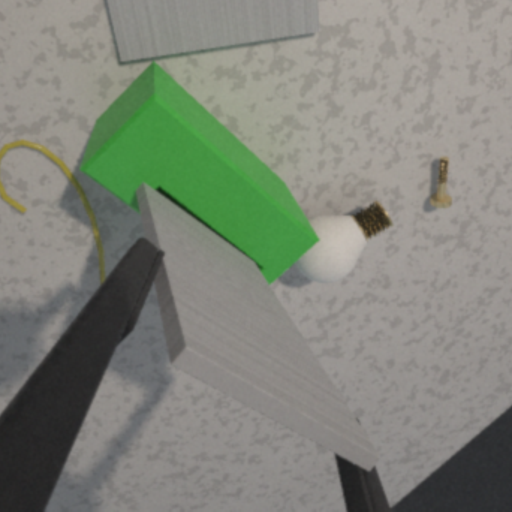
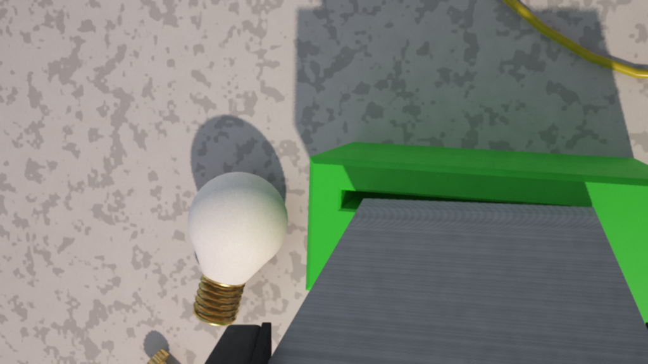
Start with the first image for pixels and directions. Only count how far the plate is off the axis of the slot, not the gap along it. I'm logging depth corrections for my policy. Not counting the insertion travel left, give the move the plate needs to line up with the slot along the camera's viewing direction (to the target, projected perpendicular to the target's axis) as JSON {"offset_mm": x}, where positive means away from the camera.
{"offset_mm": 5.0}

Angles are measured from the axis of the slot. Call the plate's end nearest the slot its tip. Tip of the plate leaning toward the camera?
No

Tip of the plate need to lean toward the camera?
Yes

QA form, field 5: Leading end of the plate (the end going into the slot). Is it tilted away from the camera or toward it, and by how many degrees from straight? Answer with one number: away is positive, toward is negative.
7°

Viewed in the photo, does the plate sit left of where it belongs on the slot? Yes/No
Yes

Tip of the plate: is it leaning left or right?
Left.

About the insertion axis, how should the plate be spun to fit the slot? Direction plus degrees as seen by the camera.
CW 2°

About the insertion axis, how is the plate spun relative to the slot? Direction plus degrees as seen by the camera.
CCW 2°
